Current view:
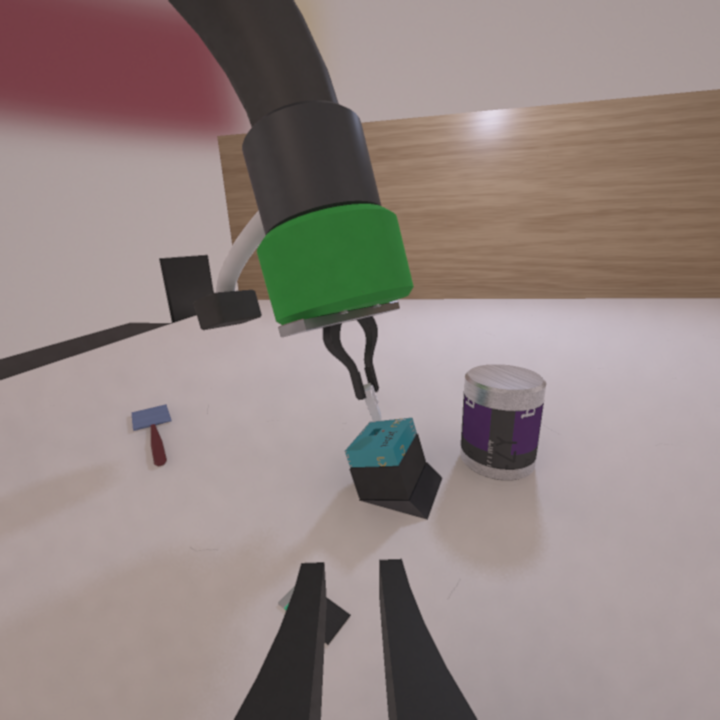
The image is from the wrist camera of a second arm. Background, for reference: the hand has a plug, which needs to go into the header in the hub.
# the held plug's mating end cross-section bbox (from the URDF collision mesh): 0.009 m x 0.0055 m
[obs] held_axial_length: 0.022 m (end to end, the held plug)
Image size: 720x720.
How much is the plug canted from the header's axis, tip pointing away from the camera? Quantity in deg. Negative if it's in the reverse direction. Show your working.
If it were straight, the plug would be seen about 69° from end-on
It's seen about 61° from end-on
Its tail end leans 69 - 61 = 8° closer to the camera, so its tip points farther from the camera
Final answer: 8
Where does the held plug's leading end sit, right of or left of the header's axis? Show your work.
Tip at [377, 417], header at [375, 431]
Gap along the axis ≈ 8.6 mm
Pushed straight in, it lands at [381, 429]
Its miss has a component of 6.2 px right
Scale that way ≈ 1.57 px/mm
Offset = 6.2 / 1.57 = 3.9 mm
Final answer: Right
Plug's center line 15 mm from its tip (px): [369, 397]
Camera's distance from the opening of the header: 23.3 cm
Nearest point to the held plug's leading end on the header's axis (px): [371, 419]
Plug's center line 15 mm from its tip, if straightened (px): [370, 395]
